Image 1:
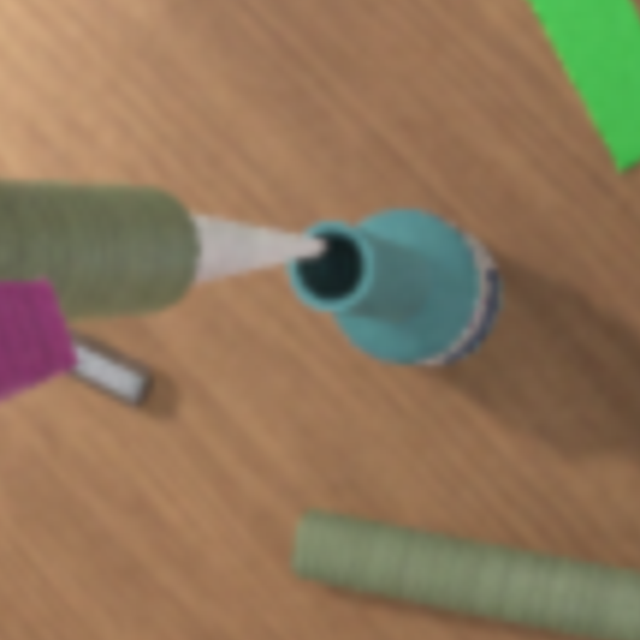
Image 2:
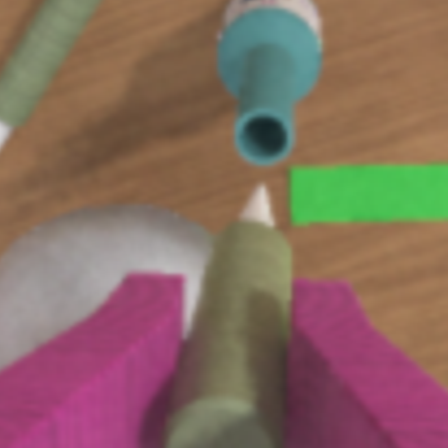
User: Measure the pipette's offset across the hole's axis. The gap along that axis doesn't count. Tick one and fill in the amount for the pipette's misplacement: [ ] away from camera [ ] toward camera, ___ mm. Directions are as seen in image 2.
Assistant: Away from camera, 3.3 mm
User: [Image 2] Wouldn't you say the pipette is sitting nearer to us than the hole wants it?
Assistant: No
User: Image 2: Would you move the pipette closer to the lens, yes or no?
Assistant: Yes
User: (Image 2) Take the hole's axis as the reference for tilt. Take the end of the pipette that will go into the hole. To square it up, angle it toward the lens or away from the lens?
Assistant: Toward the lens
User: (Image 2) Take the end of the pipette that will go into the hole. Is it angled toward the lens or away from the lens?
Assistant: Away from the lens
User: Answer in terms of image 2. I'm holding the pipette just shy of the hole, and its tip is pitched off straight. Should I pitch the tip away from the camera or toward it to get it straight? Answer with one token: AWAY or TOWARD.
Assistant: TOWARD
